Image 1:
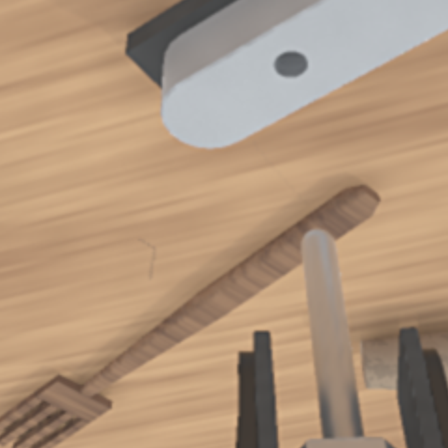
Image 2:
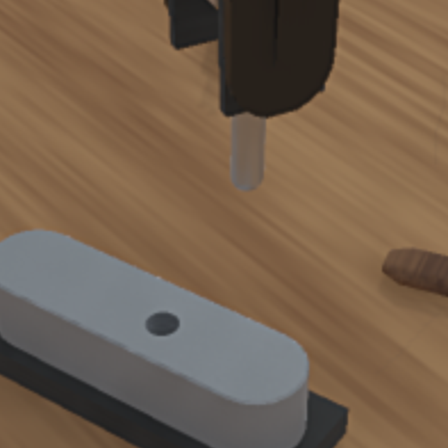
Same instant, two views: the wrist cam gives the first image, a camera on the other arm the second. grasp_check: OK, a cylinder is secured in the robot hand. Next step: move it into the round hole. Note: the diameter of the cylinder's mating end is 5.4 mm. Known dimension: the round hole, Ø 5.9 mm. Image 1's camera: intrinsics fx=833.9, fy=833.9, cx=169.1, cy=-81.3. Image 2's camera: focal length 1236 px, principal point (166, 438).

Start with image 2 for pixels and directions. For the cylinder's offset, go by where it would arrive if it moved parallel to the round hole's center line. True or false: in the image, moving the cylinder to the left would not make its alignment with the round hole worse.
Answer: True

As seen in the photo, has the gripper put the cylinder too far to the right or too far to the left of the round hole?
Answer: It has put it too far to the right.

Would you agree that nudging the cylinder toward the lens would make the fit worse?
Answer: No

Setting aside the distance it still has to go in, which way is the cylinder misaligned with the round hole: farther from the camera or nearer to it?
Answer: Farther
